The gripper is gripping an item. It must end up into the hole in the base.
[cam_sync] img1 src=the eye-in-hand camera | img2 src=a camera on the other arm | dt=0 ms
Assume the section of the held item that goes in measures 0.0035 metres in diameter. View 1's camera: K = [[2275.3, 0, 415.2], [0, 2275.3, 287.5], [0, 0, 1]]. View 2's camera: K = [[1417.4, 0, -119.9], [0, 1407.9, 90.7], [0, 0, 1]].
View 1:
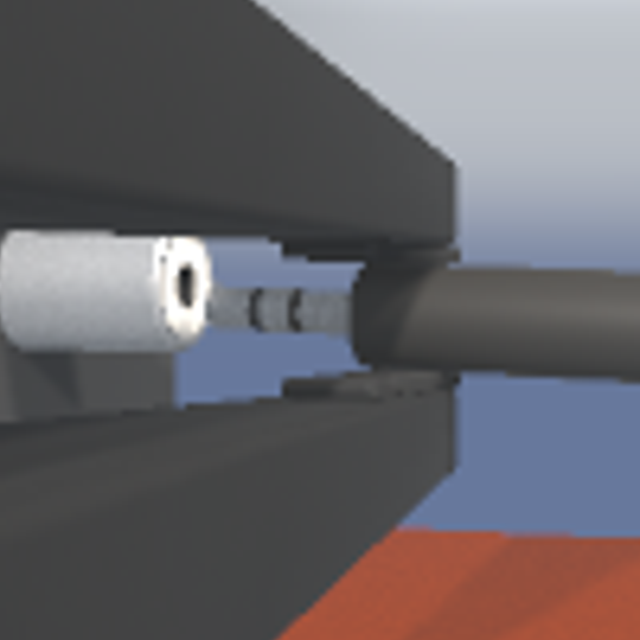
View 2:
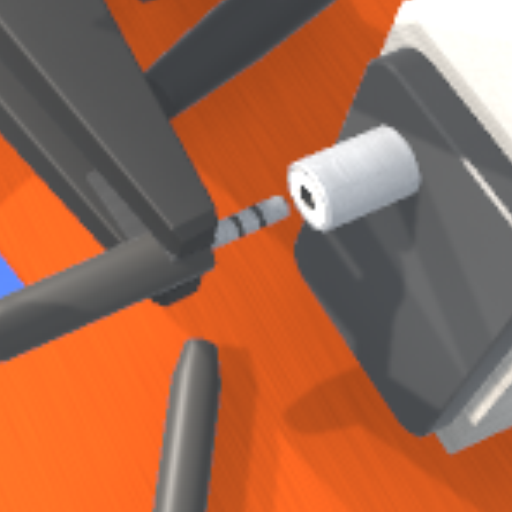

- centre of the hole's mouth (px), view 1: [186, 286]
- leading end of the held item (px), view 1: [210, 307]
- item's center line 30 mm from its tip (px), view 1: [559, 323]
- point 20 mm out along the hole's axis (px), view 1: [411, 285]
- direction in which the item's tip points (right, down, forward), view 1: [-0.93, -0.04, 0.36]
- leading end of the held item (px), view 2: [284, 204]
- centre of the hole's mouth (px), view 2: [307, 197]
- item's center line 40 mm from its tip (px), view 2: [38, 313]
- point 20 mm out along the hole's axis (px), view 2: [185, 249]
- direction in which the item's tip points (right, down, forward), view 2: [0.92, -0.38, 0.13]
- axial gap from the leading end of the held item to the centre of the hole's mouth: 2.8 mm
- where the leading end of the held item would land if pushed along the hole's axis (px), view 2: [301, 197]
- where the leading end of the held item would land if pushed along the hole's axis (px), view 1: [180, 306]
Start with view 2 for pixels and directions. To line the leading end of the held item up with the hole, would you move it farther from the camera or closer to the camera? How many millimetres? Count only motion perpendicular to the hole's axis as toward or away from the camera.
closer, 2.0 mm
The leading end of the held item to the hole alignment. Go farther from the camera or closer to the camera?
closer
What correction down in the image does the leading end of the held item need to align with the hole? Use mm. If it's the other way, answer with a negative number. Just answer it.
0.4
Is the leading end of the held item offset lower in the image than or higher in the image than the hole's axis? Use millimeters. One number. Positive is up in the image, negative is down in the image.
0.4
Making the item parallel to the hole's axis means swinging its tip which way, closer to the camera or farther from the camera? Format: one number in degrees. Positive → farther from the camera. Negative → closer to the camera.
2
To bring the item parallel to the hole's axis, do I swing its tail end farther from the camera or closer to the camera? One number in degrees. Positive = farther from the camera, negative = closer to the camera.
-2
